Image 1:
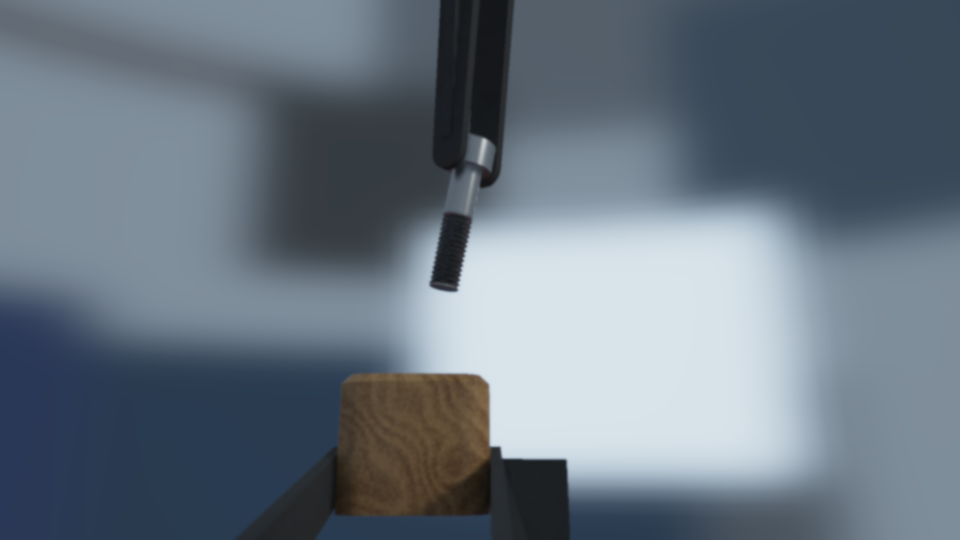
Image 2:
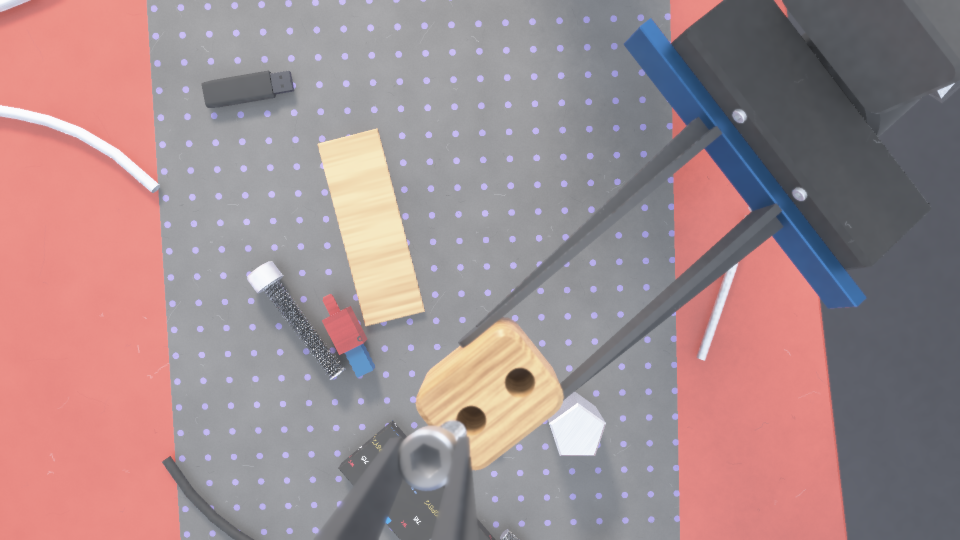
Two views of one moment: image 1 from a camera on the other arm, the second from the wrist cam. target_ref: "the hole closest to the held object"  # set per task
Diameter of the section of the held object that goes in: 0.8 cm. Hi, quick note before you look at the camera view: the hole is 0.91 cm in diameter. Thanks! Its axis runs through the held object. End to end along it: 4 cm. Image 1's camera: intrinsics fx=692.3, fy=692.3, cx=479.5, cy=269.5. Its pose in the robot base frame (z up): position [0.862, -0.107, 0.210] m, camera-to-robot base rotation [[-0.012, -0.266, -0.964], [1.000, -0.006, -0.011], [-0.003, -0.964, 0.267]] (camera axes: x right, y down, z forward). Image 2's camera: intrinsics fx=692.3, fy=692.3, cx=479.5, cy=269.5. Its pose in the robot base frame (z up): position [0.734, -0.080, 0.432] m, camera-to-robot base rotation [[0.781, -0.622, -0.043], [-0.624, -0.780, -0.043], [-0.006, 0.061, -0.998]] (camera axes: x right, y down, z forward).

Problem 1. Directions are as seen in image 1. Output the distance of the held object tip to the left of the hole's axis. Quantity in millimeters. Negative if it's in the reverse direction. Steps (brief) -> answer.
Tip at (443, 288), hole at (420, 388)
Gap along the axis ≈ 24.9 mm
Pushed straight in, it lands at (442, 388)
Its miss has a component of 22.0 px right
Scale that way ≈ 4.18 px/mm
Offset = 22.0 / 4.18 = 5.3 mm
Answer: -5.3
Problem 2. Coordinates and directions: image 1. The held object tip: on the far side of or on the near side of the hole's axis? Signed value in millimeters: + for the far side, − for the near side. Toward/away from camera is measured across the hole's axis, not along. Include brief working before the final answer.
Image 1: tip at (443, 288), hole at (420, 388)
Image 2: tip at (452, 435), hole at (471, 420)
Let g be the gap along the axis, d the offset away from image 1's camera, and s the offset to the right in image 1
s ≈ 5.3 mm
In image 1 it looks 24.6 mm out along the axis: 0.99 g - 0.12 d = 24.6
In image 2 it looks 4.3 mm out along the axis: 0.28 g + 0.73 d - 0.62 s = 4.3
Solving: g = 24.9 mm, d = 0.8 mm
Answer: 0.8
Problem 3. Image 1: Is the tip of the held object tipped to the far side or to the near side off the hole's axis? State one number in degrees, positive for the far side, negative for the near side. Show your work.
Tip at (443, 288)
30 mm back along its center line: (465, 178)
If it were straight, that would be at (445, 178)
The difference has a component of 2.9 px to the near side
At about 1.57 px/mm, that's 2.9 / 1.57 = 1.8 mm
Its rear end leans asin(1.8 / 30) = 3° that way, so its tip points to the far side
Answer: 3
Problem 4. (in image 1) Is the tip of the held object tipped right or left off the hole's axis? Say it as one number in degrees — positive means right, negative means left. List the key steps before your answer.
Tip at (443, 288)
30 mm back along its center line: (465, 178)
If it were straight, that would be at (445, 178)
The difference has a component of 20.5 px right
At about 3.82 px/mm, that's 20.5 / 3.82 = 5.4 mm
Its rear end leans asin(5.4 / 30) = 10° that way, so its tip points left
Answer: -10
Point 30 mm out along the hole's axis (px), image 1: (422, 268)
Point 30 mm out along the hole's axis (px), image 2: (467, 454)
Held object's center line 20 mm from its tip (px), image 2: (440, 446)
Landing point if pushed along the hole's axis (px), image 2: (457, 409)
